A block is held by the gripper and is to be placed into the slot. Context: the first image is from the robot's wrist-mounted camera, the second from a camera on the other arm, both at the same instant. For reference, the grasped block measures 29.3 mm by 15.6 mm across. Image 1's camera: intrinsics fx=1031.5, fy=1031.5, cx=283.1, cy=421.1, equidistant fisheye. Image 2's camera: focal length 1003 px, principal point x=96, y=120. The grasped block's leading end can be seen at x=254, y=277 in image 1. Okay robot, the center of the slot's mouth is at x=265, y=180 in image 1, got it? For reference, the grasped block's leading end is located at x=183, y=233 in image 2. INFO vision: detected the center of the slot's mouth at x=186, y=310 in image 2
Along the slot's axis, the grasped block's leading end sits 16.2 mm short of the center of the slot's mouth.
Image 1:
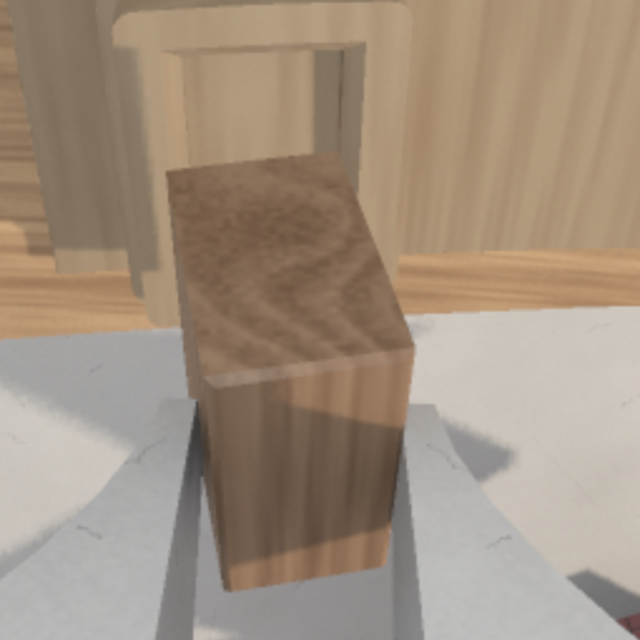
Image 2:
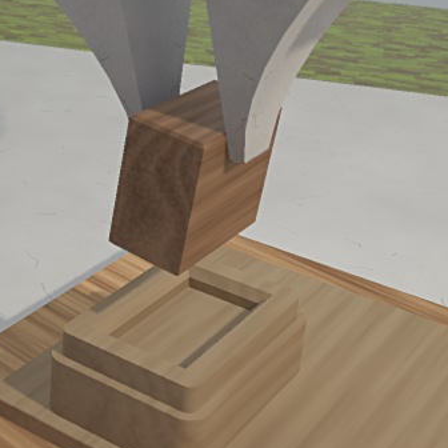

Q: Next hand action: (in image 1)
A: Tilt the block's tail end 6.4 deg left, pivoting on its leading end. Shift the block 0.21 cm right. Then guide it straight in.
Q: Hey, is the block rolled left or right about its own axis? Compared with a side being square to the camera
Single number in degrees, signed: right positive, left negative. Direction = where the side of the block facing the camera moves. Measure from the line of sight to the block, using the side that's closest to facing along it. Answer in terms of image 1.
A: 9.5
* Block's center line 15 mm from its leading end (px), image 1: x=283, y=387
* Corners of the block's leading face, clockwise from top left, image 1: x=172, y=171, x=329, y=153, x=321, y=364, x=192, y=382
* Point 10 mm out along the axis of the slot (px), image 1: x=271, y=237
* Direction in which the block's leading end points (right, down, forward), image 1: [-0.19, -0.75, 0.64]
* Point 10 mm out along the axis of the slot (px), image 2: x=190, y=265
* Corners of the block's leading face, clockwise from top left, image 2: x=112, y=243, x=190, y=197, x=250, y=224, x=176, y=276
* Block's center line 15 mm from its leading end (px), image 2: x=197, y=165
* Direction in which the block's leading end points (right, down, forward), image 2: [-0.14, 0.90, 0.40]
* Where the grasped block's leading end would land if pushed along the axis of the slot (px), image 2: x=177, y=306
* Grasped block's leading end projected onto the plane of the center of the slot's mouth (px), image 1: x=246, y=180
